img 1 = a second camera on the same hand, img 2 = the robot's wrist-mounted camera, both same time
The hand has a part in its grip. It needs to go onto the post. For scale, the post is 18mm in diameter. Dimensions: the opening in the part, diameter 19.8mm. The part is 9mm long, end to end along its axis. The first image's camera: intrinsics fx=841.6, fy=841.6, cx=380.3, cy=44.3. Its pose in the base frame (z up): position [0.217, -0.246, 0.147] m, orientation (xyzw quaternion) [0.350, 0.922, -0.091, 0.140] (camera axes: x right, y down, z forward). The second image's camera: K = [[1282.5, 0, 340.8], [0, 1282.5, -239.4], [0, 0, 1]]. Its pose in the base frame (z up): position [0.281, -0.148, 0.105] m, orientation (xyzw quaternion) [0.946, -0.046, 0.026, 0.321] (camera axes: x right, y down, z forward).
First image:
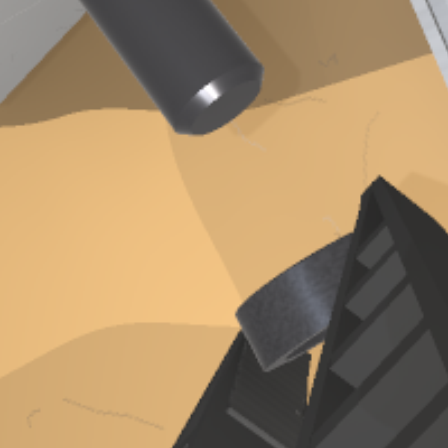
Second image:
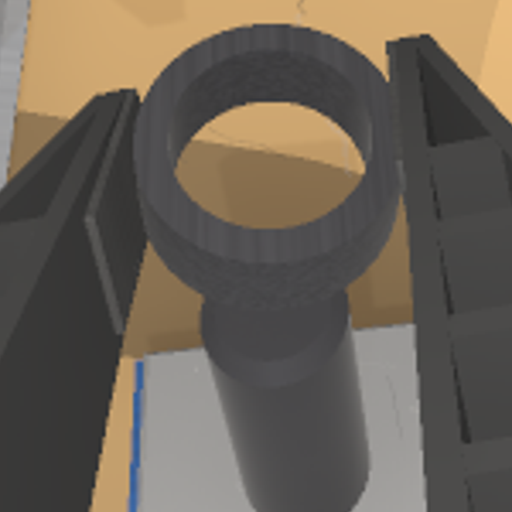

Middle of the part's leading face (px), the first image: [312, 268]
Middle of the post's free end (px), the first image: [226, 108]
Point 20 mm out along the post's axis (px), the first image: [299, 202]
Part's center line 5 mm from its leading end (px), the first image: [328, 297]
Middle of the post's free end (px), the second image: [272, 303]
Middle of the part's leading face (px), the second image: [270, 185]
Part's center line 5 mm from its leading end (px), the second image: [270, 158]
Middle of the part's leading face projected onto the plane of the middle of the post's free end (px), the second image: [298, 336]
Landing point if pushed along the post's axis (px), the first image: [201, 120]
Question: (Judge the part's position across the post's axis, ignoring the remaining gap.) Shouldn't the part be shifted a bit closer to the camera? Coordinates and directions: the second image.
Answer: No
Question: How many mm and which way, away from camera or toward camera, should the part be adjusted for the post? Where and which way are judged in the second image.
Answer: 5 mm away from the camera.
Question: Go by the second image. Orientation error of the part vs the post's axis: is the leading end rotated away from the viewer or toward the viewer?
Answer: Away
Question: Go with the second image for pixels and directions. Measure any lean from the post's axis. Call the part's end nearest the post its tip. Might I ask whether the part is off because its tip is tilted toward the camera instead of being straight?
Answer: No
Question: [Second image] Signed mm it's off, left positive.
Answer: -2 mm
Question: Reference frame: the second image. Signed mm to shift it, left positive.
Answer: 2 mm
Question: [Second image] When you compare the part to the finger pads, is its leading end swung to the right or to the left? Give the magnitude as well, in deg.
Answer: Left, 12°
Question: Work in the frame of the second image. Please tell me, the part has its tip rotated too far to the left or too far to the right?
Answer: Too far to the left.
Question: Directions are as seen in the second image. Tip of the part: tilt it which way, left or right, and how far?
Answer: 6° to the right
